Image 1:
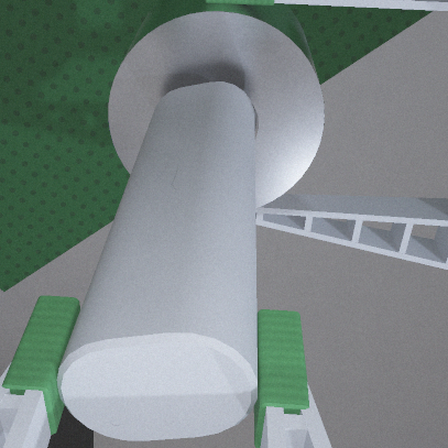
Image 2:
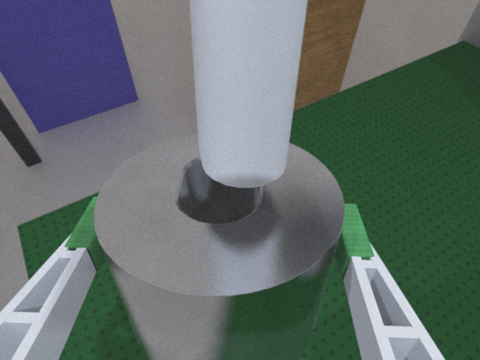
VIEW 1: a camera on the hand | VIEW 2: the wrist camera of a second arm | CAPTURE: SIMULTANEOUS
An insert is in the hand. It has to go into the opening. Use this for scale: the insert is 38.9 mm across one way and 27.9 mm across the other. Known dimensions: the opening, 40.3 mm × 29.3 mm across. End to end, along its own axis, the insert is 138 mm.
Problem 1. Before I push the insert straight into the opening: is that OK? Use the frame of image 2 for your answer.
No. Roll the insert 14° clockwise, as seen from its tail end. Shift the insert 7 mm left. Then push it straight in.
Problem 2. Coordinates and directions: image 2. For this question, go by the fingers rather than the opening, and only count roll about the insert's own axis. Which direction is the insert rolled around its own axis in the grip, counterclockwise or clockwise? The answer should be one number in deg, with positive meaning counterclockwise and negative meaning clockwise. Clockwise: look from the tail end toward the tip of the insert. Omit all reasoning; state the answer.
+14
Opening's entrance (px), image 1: [206, 124]
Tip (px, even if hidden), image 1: [203, 119]
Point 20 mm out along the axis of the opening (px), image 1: [203, 146]
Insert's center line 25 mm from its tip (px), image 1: [198, 146]
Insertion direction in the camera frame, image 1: [0.07, -0.57, 0.82]
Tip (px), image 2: [240, 155]
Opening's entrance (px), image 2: [220, 183]
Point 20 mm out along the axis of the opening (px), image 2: [218, 135]
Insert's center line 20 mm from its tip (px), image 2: [242, 101]
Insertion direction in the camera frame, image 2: [0.00, 0.79, 0.61]
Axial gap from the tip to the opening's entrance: 12 mm
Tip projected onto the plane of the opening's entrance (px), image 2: [240, 182]
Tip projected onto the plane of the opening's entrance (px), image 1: [205, 107]
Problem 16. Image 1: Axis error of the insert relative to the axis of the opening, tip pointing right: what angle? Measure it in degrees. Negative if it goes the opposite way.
+1
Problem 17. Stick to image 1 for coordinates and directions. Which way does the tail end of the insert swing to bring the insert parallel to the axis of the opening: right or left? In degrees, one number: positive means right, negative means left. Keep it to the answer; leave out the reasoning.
+1
